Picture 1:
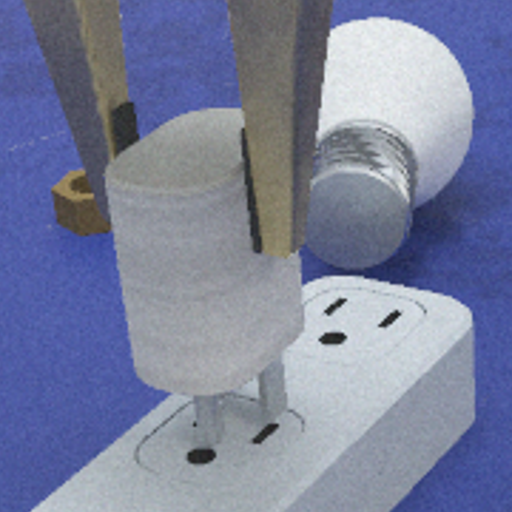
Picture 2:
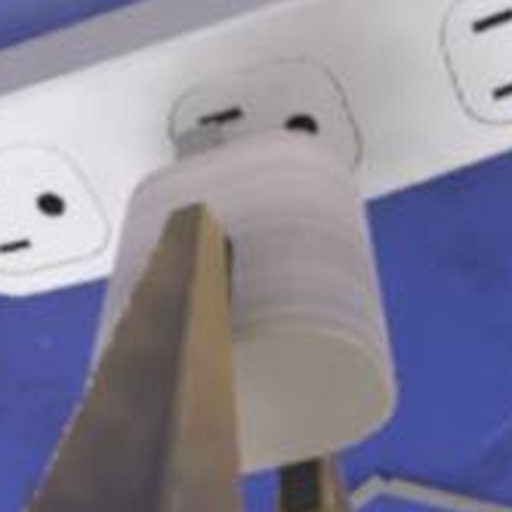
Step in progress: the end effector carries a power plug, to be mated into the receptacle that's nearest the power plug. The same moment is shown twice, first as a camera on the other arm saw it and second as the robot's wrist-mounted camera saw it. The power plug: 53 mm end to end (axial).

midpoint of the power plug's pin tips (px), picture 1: [230, 423]
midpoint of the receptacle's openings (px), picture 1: [219, 439]
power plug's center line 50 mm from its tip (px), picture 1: [198, 165]
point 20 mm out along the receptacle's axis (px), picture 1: [207, 342]
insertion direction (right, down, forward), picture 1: [0.12, 0.82, 0.55]
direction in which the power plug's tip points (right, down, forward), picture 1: [0.12, 0.83, 0.55]
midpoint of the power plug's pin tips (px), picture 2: [245, 150]
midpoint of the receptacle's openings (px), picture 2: [266, 140]
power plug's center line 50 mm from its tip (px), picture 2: [239, 392]
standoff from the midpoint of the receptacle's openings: 1.4 mm
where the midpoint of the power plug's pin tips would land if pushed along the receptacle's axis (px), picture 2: [245, 146]
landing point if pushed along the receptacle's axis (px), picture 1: [231, 429]
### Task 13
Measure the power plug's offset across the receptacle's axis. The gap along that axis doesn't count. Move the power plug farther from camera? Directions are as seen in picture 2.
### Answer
No
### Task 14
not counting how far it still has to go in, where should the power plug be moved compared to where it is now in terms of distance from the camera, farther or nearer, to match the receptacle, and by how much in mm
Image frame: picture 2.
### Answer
nearer, 1.1 mm
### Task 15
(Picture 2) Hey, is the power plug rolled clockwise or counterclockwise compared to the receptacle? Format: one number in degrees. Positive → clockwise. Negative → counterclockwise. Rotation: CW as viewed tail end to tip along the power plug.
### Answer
-2
